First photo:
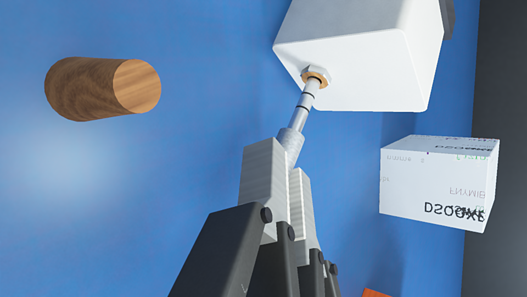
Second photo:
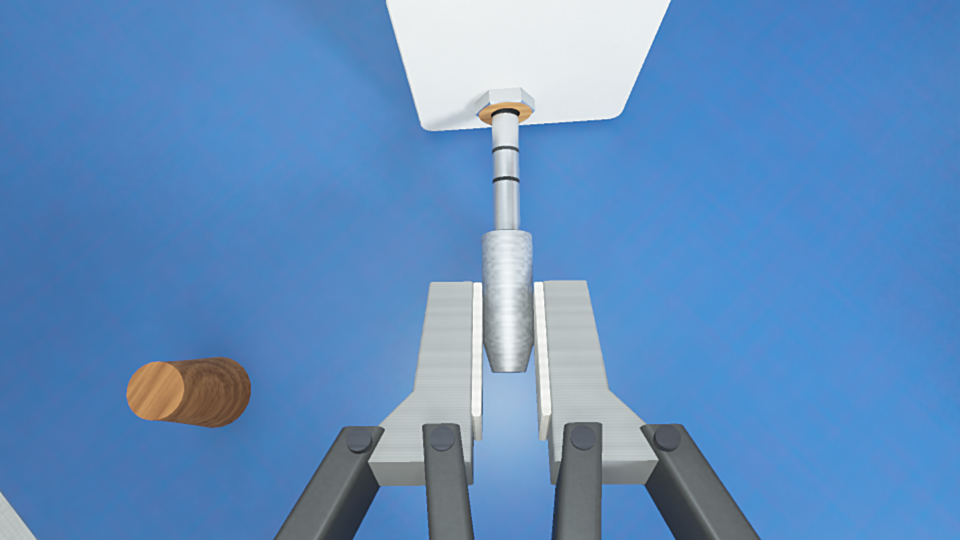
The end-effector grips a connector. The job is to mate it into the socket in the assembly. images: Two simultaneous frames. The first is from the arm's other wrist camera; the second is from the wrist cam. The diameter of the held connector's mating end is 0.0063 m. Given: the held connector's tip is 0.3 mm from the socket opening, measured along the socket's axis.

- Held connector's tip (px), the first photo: (314, 80)
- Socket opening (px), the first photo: (314, 80)
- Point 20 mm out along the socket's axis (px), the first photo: (301, 117)
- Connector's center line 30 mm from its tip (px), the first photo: (291, 135)
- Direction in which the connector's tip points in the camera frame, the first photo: [0.37, -0.85, 0.38]
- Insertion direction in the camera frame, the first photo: [0.35, -0.88, 0.33]
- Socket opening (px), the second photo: (505, 114)
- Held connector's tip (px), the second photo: (504, 115)
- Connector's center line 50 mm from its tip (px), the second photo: (508, 323)
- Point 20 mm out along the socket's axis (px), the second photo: (511, 193)
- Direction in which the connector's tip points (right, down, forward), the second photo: [-0.01, -0.98, 0.20]
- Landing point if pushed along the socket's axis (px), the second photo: (504, 114)
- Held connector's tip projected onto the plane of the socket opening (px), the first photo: (314, 80)
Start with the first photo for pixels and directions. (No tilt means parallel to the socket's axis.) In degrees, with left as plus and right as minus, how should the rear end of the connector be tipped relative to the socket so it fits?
-2°
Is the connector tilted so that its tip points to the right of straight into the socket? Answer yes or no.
yes
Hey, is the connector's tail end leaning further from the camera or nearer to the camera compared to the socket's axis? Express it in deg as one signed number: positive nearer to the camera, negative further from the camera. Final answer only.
3
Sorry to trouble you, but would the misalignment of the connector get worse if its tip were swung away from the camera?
Yes
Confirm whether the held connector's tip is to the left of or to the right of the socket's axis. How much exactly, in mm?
Left, 0.1 mm
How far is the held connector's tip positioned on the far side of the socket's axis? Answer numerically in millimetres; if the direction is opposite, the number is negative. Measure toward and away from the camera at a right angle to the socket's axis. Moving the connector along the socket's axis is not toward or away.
-0.1
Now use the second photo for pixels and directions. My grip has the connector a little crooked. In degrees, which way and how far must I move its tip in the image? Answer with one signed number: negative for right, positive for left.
3°
